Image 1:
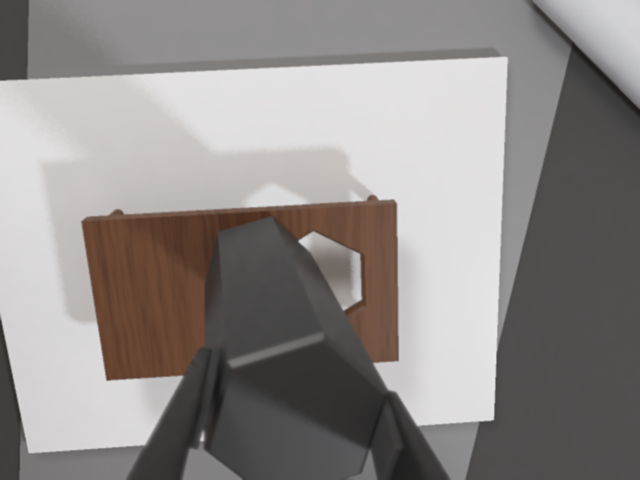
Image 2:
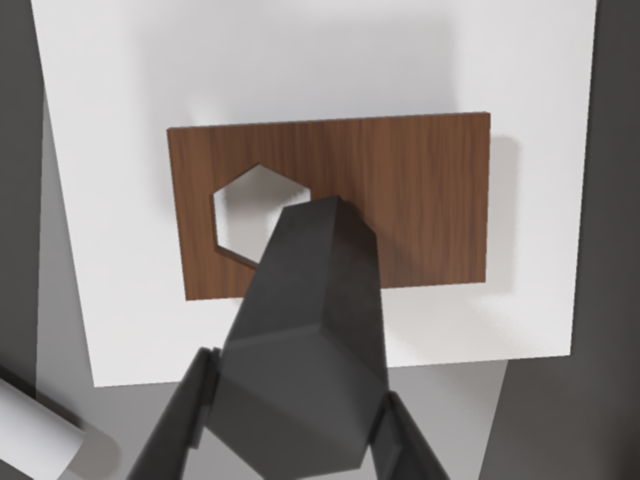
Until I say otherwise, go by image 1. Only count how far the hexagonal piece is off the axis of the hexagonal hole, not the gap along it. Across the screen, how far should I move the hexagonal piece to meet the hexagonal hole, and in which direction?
22.3 mm to the right

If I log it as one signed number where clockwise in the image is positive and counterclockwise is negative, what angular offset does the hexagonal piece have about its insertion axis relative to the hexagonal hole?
19°

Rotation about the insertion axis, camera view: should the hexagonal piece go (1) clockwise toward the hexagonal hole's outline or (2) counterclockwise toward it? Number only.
2

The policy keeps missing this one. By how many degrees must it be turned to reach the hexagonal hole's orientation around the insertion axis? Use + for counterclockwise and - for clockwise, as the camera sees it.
19°

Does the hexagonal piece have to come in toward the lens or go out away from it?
out

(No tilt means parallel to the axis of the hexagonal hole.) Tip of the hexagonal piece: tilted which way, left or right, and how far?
7° to the left

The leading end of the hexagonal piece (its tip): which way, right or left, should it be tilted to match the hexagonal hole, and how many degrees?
Right, 7°

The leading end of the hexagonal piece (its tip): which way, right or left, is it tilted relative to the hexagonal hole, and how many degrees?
Left, 7°
